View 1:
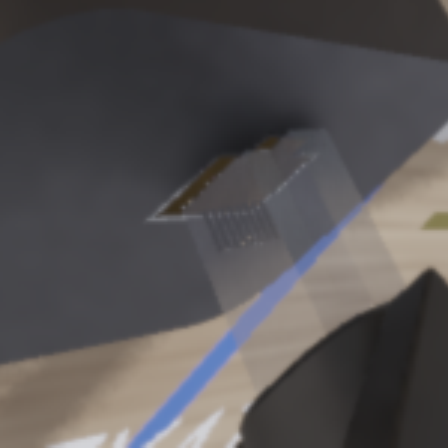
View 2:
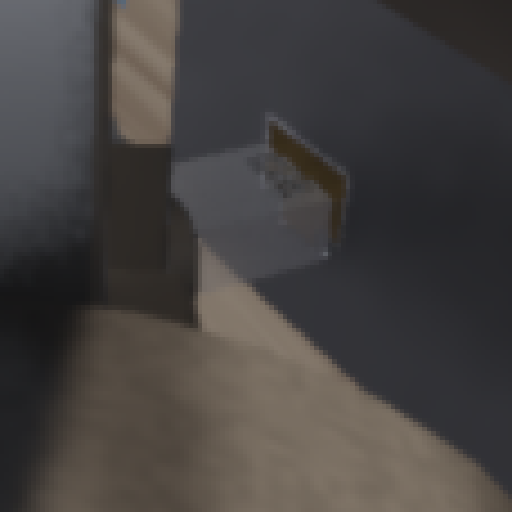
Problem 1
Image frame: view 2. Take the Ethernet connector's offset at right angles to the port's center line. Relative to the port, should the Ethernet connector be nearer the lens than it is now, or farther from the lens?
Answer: Nearer
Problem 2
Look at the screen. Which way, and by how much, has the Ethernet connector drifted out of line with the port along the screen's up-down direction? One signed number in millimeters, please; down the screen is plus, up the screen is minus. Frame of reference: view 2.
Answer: +1.6 mm
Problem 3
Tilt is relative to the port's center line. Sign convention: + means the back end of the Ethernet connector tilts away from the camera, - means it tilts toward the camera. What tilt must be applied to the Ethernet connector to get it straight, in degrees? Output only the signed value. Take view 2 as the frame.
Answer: -3
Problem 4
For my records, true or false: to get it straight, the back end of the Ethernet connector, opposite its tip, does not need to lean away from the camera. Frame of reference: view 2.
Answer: True
